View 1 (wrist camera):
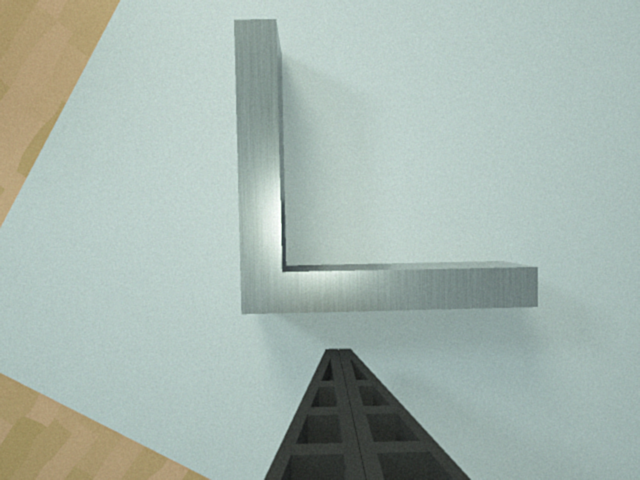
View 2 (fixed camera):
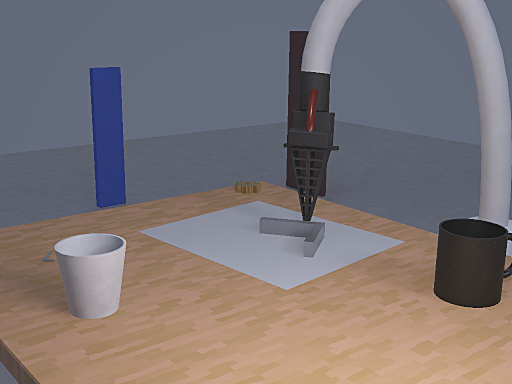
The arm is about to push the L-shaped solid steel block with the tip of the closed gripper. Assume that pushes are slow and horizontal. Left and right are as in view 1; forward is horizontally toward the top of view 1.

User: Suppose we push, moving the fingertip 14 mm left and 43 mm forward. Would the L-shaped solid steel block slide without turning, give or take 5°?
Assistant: No.
